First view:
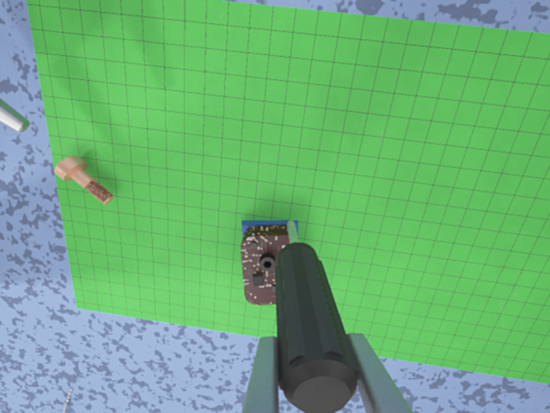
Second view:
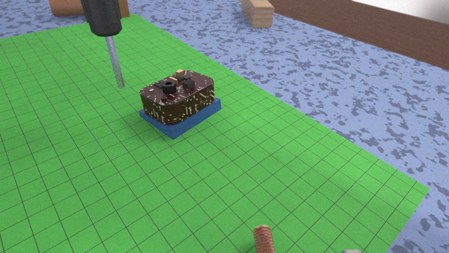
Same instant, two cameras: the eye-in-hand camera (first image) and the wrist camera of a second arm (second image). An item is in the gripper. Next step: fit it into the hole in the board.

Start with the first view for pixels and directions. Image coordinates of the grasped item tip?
(290, 223)

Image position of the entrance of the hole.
(267, 264)

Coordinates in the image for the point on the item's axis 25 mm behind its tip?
(293, 239)

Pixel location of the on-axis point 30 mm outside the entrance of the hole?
(267, 287)

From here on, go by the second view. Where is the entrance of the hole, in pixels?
(168, 83)

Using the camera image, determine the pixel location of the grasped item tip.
(121, 87)

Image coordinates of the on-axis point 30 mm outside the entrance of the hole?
(163, 52)

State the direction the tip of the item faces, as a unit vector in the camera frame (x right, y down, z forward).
[0.01, 0.83, 0.56]

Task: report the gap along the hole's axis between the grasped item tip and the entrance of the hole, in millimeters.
5.2

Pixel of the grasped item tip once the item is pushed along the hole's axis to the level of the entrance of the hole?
(123, 92)

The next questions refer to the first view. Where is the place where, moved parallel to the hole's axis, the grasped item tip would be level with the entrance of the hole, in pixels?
(290, 221)

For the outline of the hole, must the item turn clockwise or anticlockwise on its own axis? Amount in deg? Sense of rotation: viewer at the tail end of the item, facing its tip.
Can't tell exactly from this view: somewhere between 9 deg clockwise and 27 deg anticlockwise. I'd look again from closer, or from another side.

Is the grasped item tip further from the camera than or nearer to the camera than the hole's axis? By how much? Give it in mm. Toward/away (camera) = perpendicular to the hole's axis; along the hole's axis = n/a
36.2 mm nearer

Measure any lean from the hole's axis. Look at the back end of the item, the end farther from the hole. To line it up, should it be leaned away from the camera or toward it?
Toward it

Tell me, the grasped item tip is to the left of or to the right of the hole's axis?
Right

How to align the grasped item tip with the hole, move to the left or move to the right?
Left
